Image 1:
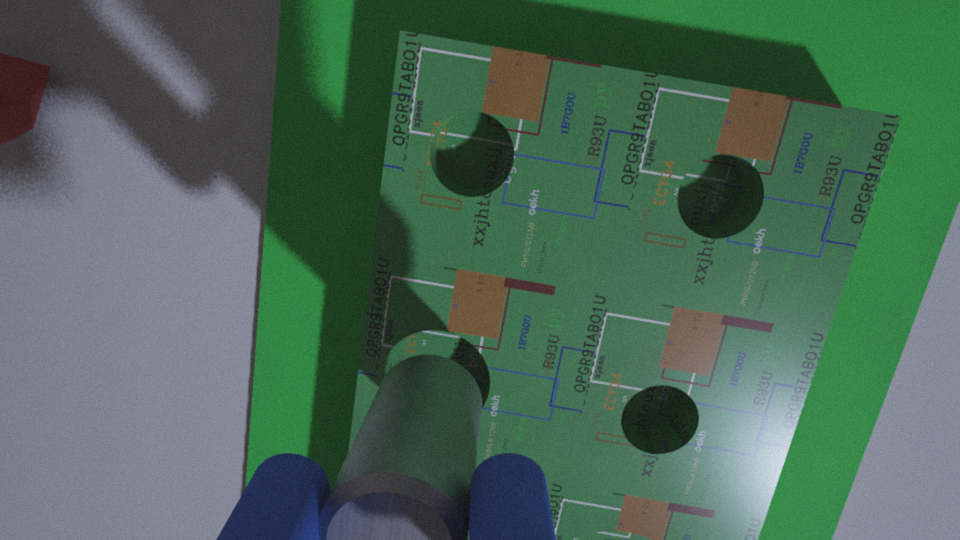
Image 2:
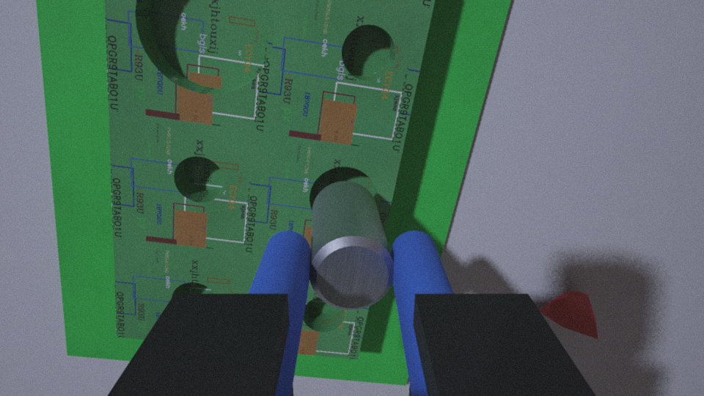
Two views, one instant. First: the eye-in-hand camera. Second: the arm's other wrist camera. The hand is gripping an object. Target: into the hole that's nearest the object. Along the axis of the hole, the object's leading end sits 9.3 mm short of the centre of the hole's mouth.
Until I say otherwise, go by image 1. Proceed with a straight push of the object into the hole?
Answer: Yes. It's lined up and straight, so push it straight in.
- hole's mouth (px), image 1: (435, 381)
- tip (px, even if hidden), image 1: (430, 398)
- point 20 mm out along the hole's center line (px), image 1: (424, 423)
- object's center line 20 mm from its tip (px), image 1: (417, 447)
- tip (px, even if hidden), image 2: (344, 209)
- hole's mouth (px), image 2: (343, 199)
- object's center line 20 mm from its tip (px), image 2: (347, 233)
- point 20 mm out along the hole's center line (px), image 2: (345, 221)
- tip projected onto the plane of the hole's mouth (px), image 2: (343, 199)
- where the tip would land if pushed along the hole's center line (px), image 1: (435, 380)
